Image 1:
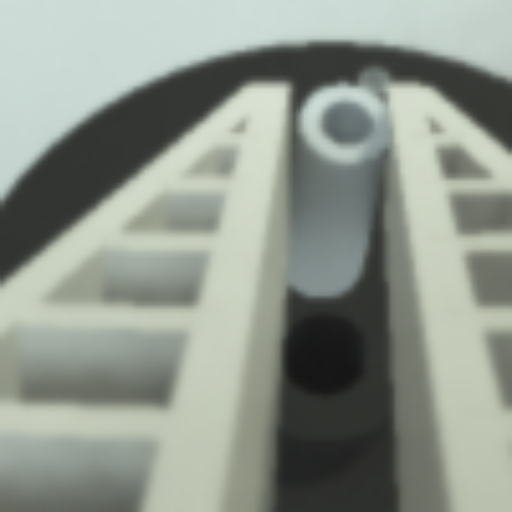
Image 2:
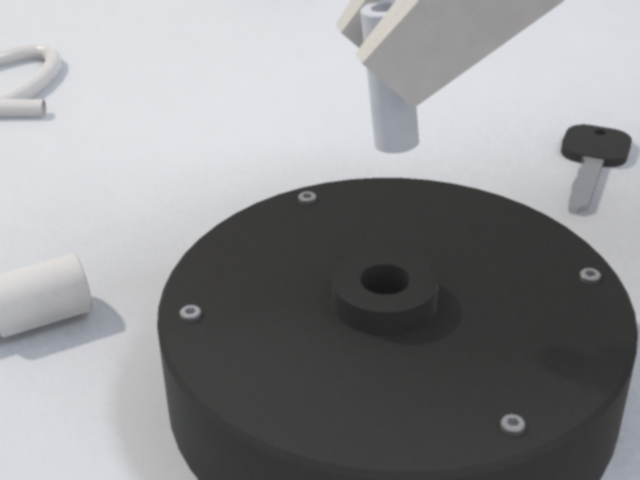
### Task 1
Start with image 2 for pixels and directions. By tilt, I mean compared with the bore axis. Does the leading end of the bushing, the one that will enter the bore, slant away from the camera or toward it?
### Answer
toward
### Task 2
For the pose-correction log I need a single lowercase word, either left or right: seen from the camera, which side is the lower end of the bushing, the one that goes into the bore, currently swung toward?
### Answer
right
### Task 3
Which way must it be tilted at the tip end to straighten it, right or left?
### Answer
left
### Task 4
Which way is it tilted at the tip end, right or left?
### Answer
right
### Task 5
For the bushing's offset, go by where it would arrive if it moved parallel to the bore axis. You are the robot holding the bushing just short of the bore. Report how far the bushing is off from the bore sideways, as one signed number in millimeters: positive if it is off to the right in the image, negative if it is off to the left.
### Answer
+2 mm
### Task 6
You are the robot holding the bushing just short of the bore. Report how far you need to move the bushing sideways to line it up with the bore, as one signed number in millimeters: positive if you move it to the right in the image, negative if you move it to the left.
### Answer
-2 mm
